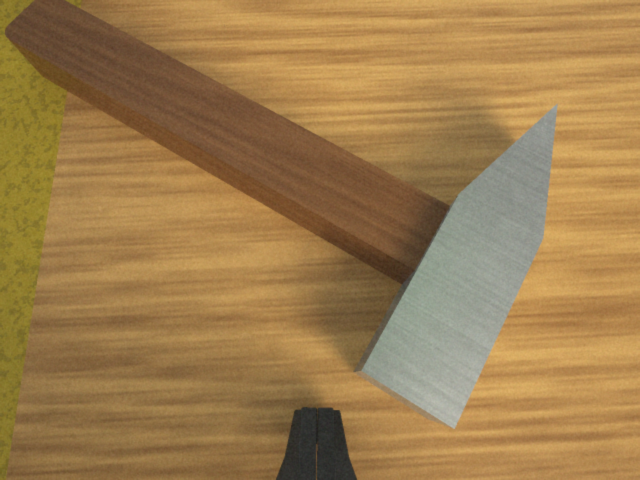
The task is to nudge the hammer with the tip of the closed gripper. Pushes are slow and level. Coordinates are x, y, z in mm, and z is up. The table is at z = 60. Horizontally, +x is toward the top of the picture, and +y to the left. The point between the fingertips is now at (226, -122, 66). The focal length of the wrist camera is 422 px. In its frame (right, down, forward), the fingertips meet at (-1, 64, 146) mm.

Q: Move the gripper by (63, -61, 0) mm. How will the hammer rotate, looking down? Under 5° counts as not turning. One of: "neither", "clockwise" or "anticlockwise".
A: anticlockwise

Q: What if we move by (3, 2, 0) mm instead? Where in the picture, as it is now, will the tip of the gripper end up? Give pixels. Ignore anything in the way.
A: (311, 416)
